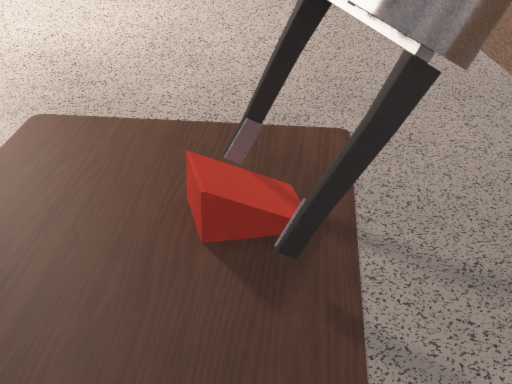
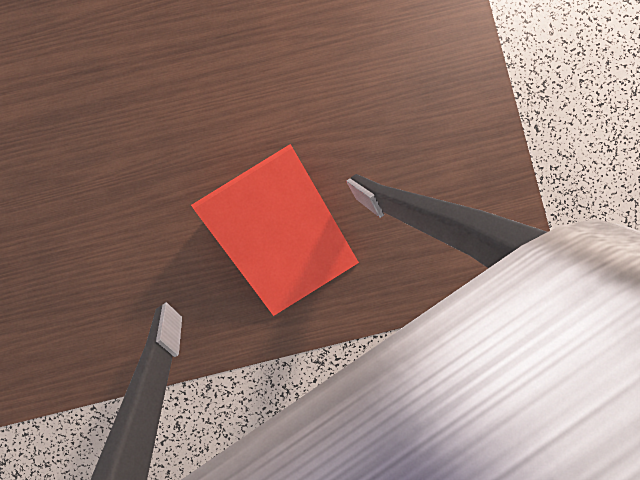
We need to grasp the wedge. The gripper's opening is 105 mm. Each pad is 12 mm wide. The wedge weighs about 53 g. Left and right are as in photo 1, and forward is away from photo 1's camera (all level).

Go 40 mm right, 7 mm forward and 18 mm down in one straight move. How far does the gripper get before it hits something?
About 29 mm
